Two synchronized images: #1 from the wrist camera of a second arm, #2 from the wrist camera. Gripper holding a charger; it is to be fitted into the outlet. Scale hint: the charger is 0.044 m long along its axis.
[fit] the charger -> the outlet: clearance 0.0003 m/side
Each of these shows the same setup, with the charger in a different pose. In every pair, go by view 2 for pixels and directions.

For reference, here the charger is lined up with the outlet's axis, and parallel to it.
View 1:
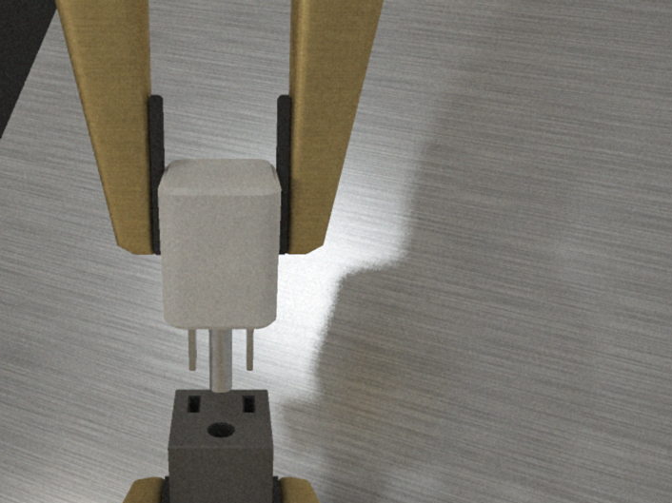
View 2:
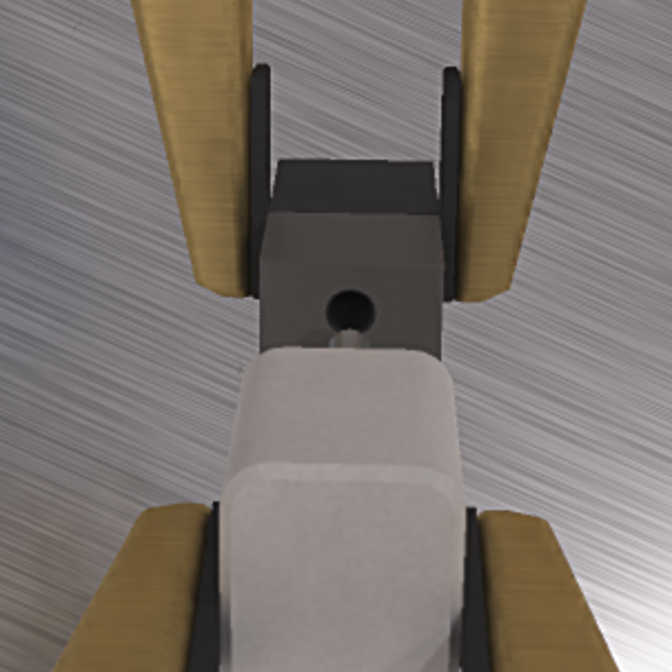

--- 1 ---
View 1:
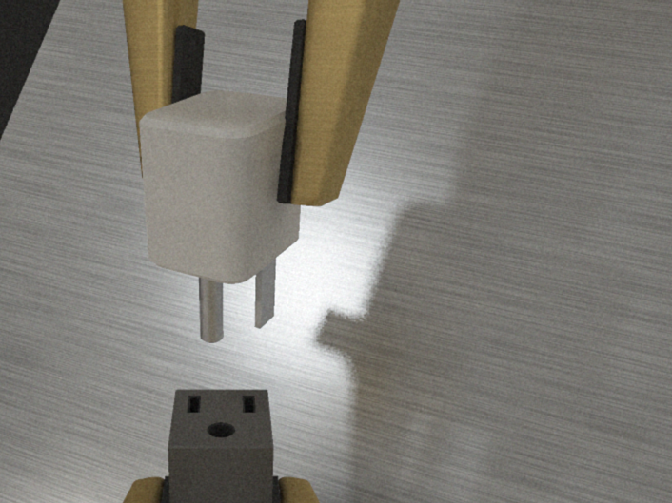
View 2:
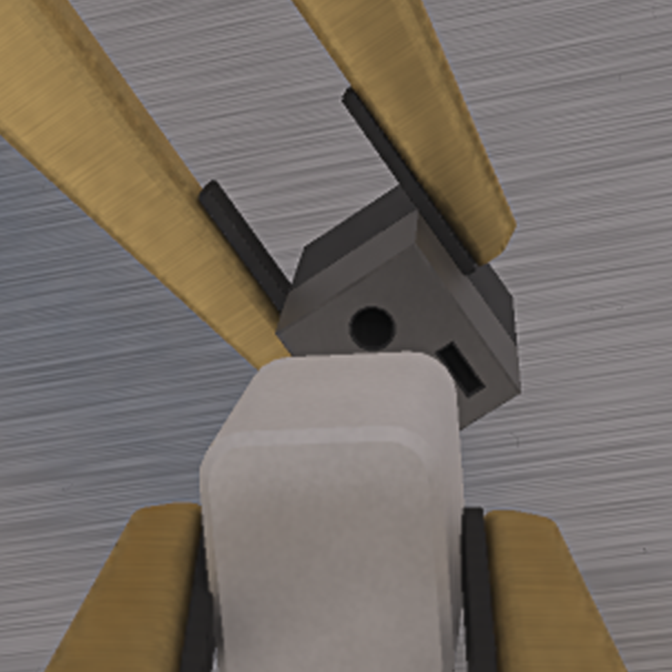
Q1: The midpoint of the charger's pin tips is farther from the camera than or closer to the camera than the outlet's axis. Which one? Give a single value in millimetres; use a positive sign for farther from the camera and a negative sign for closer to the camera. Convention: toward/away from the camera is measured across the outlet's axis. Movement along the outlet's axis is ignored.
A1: 0

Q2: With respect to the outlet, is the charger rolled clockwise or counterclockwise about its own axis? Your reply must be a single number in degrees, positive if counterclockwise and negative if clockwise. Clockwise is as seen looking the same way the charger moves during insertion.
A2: -30

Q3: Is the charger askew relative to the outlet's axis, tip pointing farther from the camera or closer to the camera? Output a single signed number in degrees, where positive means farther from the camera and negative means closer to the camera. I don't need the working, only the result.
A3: 4
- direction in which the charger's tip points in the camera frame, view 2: [0.13, -0.18, 0.98]

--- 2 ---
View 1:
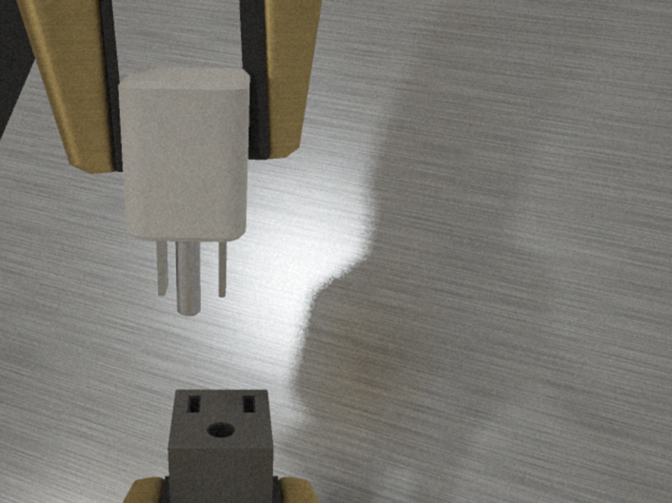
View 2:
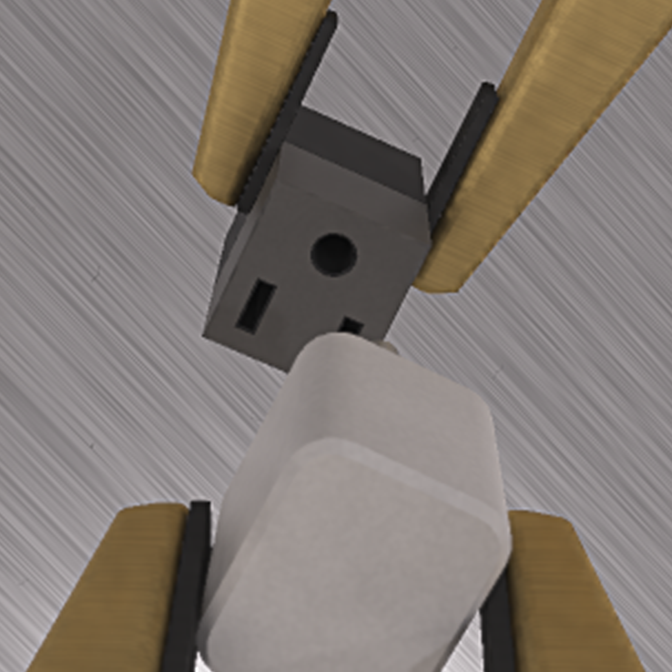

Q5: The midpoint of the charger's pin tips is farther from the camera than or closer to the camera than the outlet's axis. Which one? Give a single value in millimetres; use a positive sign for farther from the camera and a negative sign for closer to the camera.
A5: 2

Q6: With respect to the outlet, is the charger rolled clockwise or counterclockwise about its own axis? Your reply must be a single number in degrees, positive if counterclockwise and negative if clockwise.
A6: -2

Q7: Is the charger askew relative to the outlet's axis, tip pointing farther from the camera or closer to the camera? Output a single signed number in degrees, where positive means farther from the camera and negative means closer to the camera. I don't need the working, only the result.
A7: 0
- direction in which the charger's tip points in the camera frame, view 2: [0.02, -0.30, 0.95]
